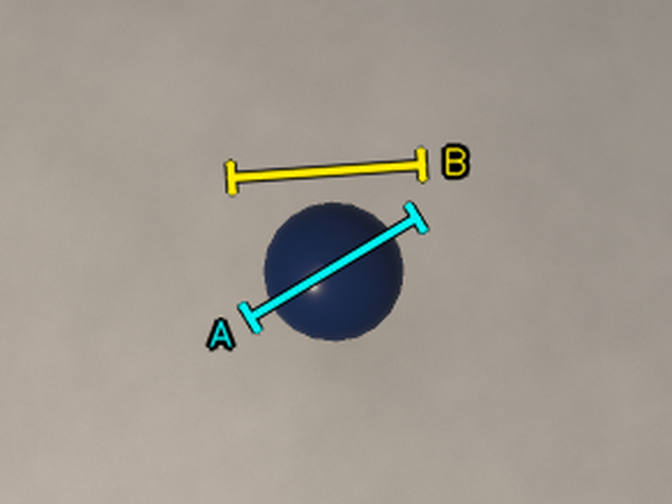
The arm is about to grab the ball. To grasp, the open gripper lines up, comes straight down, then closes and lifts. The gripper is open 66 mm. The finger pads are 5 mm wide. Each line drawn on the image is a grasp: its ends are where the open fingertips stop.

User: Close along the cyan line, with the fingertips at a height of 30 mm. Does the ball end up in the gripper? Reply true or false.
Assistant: true
